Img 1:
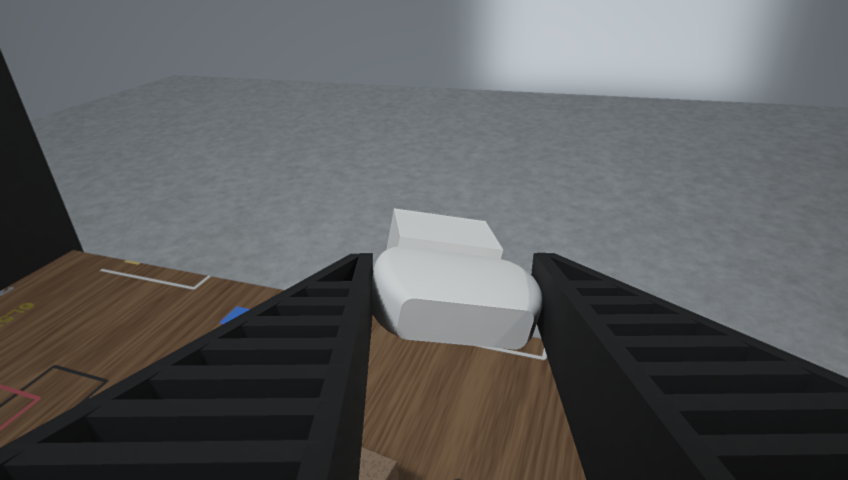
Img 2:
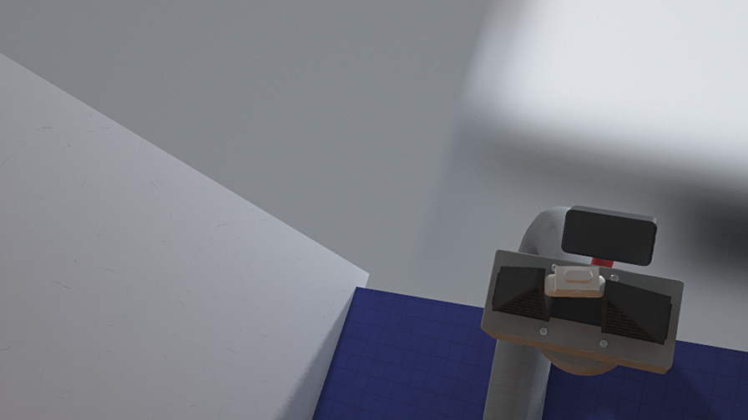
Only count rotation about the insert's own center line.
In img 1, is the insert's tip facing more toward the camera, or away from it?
Away
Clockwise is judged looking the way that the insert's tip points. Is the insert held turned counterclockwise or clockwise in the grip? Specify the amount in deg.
10° clockwise
